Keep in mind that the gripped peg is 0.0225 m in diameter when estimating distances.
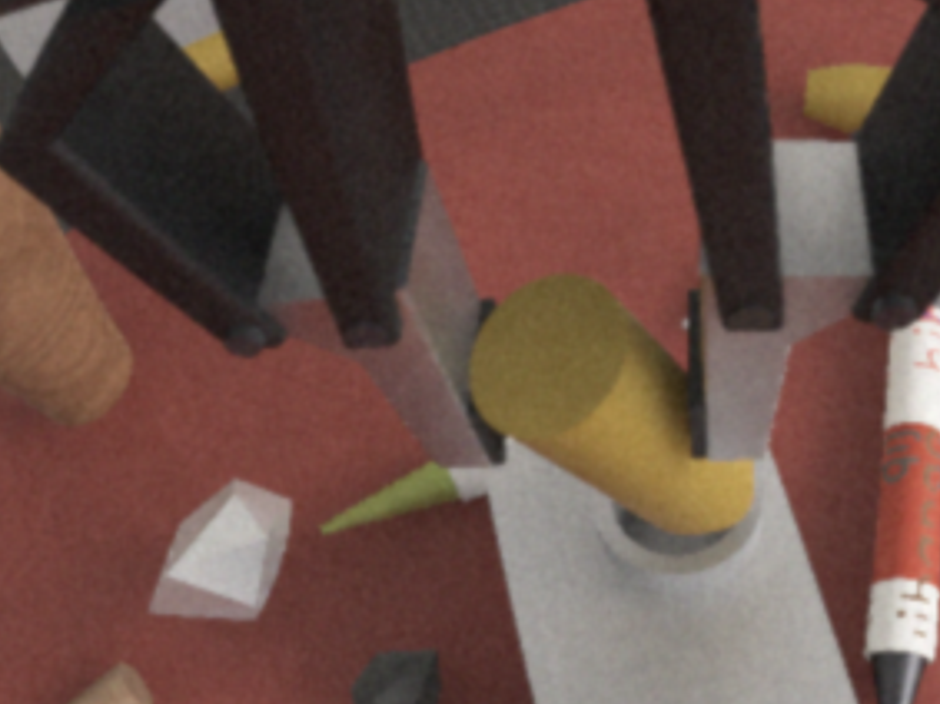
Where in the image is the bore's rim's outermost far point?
(673, 434)
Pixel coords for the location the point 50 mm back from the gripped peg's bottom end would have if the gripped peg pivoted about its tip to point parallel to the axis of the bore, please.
(713, 343)
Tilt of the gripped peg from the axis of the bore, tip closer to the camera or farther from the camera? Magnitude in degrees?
farther, 8°
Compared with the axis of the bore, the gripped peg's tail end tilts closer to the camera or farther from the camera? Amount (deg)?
closer, 8°
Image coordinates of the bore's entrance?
(676, 493)
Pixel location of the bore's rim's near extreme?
(680, 555)
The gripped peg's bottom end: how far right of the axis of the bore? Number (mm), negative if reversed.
7
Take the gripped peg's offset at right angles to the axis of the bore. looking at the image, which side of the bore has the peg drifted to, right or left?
right
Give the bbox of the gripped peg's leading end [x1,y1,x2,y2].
[679, 454, 754, 530]
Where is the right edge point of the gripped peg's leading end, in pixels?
(754, 485)
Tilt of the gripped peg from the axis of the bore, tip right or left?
right
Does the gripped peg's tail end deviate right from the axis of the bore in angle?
no
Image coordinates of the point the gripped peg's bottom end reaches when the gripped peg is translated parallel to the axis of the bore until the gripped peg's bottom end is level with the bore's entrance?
(716, 500)
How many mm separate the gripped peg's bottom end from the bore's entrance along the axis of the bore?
4 mm
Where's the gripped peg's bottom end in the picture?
(716, 491)
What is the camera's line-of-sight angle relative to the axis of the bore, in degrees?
25°
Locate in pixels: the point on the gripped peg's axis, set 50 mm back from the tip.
(604, 401)
